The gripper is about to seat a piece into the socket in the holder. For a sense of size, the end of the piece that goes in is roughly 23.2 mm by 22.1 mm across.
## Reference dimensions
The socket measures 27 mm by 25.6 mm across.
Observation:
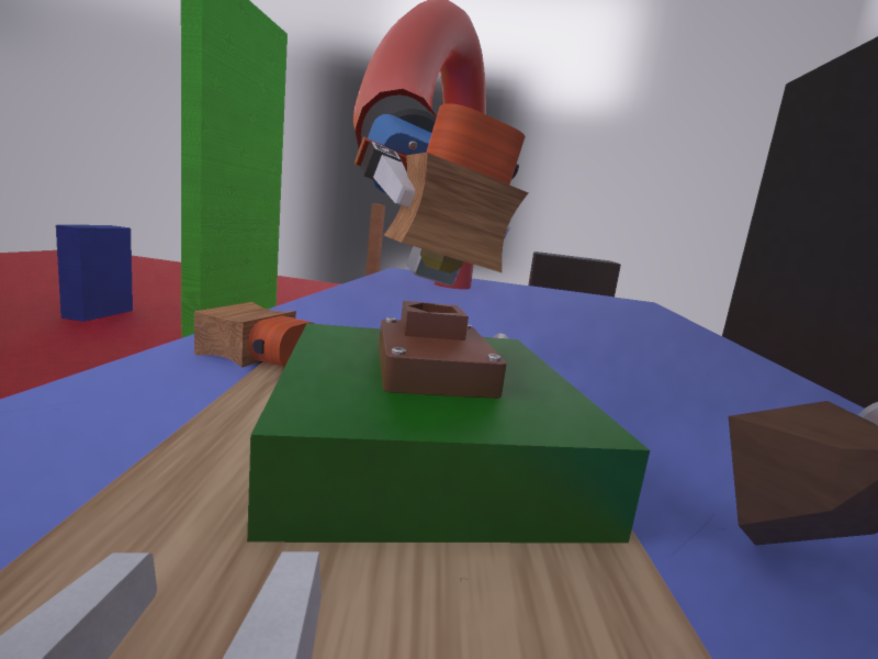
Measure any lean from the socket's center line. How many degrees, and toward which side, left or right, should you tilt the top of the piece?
10.6 degrees, left
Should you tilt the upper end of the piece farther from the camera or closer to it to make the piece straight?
closer
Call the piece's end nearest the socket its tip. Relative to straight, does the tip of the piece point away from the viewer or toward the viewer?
toward
